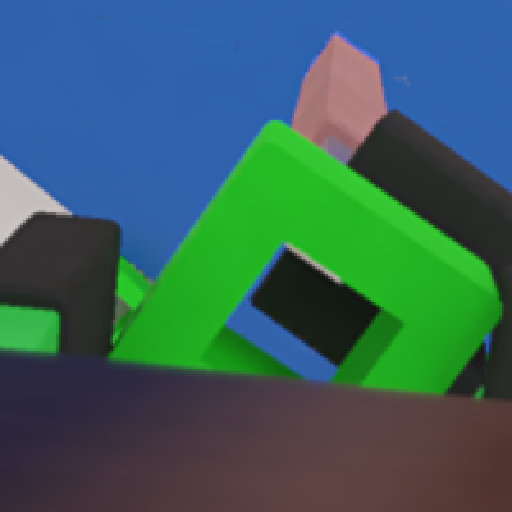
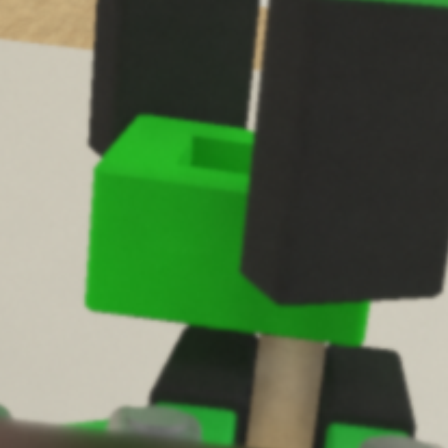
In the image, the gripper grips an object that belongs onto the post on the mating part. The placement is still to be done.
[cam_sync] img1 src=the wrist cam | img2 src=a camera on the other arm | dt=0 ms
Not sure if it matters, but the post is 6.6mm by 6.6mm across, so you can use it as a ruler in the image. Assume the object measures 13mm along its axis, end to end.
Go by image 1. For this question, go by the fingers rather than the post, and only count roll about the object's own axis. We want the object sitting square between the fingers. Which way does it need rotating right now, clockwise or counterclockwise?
It needs rotating counterclockwise, by 29°.

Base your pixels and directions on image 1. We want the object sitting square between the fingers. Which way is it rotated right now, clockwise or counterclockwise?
Right now it's rotated clockwise, by 29°.

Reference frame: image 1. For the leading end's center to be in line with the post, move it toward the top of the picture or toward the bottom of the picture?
up

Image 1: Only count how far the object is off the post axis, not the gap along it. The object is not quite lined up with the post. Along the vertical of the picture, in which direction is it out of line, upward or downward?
Downward

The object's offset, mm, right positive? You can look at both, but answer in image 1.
-3 mm

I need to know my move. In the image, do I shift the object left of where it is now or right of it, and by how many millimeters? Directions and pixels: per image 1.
Right of it, 3 mm

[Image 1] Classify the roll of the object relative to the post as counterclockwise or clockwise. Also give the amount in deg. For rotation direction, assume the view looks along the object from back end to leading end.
0 deg

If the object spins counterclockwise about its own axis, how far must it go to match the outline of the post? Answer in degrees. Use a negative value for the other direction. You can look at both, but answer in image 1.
0
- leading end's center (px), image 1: (306, 300)
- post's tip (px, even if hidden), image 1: (332, 239)
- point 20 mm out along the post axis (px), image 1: (329, 296)
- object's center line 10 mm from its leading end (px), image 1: (303, 331)
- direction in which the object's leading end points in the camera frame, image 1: [-0.05, -0.20, 0.98]
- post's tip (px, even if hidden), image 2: (298, 293)
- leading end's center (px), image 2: (236, 284)
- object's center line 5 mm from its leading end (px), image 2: (242, 237)
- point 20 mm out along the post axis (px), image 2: (324, 95)
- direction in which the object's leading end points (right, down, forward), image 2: [-0.15, 0.93, 0.35]
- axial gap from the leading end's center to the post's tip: 0 mm
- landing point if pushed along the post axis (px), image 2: (236, 289)
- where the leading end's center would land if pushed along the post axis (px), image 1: (306, 299)

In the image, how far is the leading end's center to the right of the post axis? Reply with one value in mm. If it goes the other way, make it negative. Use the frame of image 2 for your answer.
-6

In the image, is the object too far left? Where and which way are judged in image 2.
Yes
